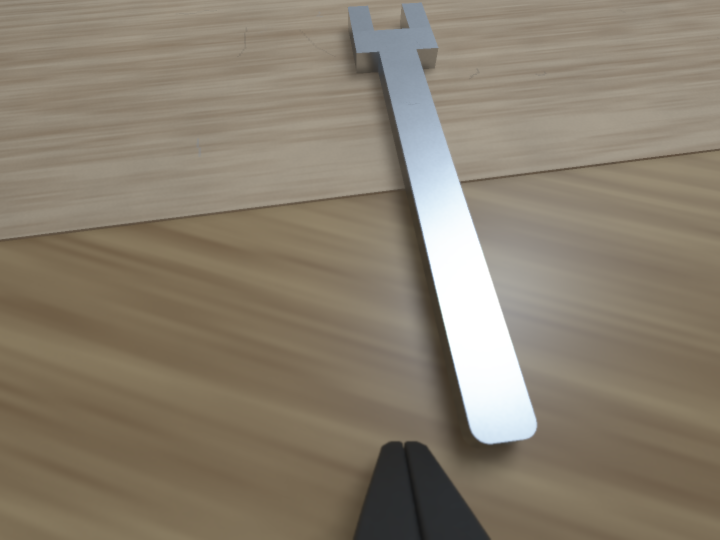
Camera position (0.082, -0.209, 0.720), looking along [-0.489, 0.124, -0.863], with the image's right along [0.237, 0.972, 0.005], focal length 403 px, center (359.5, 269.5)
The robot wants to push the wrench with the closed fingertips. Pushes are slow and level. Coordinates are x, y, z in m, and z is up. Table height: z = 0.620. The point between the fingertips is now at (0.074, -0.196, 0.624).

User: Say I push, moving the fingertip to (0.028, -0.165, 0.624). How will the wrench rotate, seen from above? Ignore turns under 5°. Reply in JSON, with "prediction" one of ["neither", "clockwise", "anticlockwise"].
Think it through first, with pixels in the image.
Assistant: The push goes from (403, 447) to (462, 249).
In the image, it goes mostly up.
The center of mass is at (419, 141).
The push's line passes right of the center of mass.
Pushing up, right of the center of mass, turns it counterclockwise.
Answer: {"prediction": "anticlockwise"}
